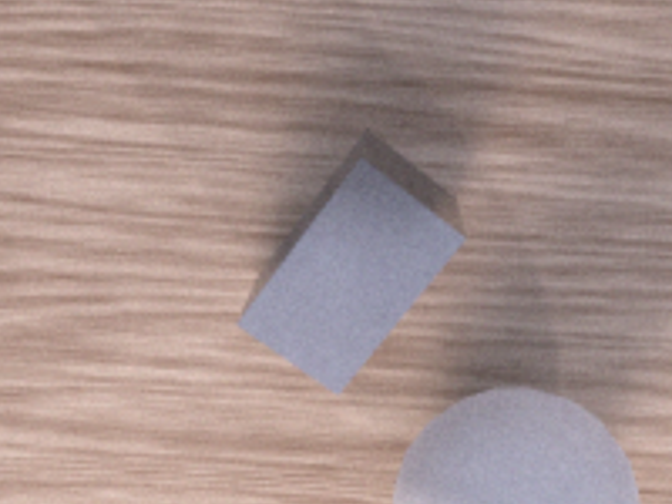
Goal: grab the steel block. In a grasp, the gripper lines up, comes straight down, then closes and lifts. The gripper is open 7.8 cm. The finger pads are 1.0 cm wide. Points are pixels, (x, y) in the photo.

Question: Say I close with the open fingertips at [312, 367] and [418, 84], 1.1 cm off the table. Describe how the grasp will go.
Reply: It's held firmly, and lifts cleanly.
